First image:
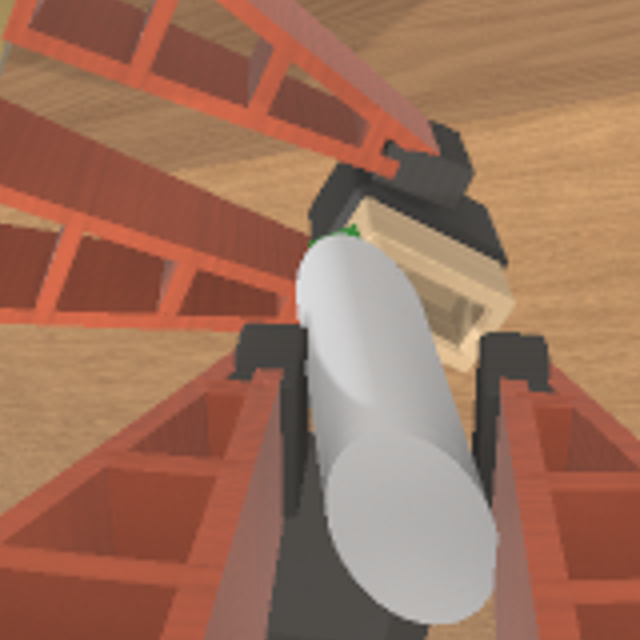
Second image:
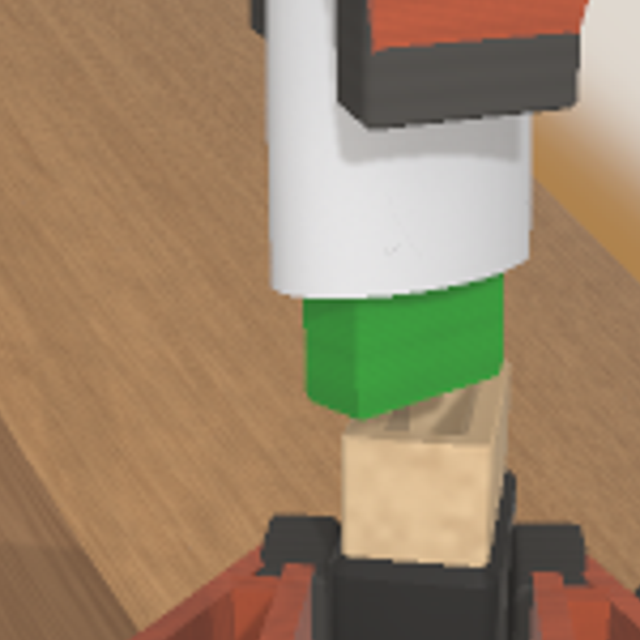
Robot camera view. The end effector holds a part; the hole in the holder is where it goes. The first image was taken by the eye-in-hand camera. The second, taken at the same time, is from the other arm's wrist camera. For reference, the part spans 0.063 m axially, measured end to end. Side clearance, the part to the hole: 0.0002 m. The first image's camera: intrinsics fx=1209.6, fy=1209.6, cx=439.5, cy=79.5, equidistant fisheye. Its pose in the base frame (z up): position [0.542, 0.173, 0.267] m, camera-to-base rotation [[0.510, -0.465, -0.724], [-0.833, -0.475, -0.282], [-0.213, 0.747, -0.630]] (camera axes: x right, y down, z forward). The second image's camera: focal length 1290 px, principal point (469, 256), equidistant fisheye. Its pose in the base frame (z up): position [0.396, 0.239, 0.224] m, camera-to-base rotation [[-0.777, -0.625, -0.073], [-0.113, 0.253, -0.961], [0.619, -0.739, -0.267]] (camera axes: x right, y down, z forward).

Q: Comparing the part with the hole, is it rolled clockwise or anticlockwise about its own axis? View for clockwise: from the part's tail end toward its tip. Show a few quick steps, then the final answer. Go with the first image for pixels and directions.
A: Across its tip, its midline runs from (333, 292) to (377, 274)
Matched to the hole, that would run from (343, 301) to (367, 264)
So it's rolled about 38° clockwise
Answer: clockwise

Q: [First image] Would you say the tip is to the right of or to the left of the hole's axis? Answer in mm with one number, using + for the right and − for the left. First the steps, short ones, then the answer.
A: Tip at (355, 283), hole at (421, 306)
Gap along the axis ≈ 5.9 mm
Pushed straight in, it lands at (353, 266)
Its miss has a component of 59.6 px to the left
Scale that way ≈ 6.04 px/mm
Offset = 59.6 / 6.04 = 9.9 mm
Answer: -9.9

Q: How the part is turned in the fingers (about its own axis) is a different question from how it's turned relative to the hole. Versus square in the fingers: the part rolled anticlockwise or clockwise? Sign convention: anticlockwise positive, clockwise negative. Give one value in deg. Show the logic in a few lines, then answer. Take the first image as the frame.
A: Across its tip, its midline runs from (333, 292) to (377, 274)
Square in the fingers, that would run from (331, 284) to (378, 282)
So it's rolled about 22° anticlockwise
Answer: 22

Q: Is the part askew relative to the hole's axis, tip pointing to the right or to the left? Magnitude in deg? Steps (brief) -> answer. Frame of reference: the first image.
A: Tip at (355, 283)
50 mm back along its center line: (399, 469)
If it were straight, that would be at (384, 474)
The difference has a component of 15.5 px to the right
At about 8.1 px/mm, that's 15.5 / 8.1 = 1.9 mm
Its tail end leans asin(1.9 / 50) = 2° that way, so its tip points to the left
Answer: 2 degrees left

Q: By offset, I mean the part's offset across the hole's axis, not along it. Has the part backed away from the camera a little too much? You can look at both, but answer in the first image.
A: No

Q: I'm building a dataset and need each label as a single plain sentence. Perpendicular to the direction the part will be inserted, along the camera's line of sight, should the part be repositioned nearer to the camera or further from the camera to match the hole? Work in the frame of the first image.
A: It should be repositioned further from the camera.
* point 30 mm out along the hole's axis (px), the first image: (446, 406)
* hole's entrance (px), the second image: (432, 394)
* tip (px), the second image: (407, 388)
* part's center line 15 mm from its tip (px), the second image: (406, 248)
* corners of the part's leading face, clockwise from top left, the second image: (311, 401), (447, 360), (497, 376), (360, 421)
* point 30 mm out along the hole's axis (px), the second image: (440, 137)
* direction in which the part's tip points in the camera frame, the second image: [-0.01, 0.97, 0.23]
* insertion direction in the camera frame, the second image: [-0.03, 0.97, 0.26]
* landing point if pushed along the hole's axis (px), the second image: (406, 440)
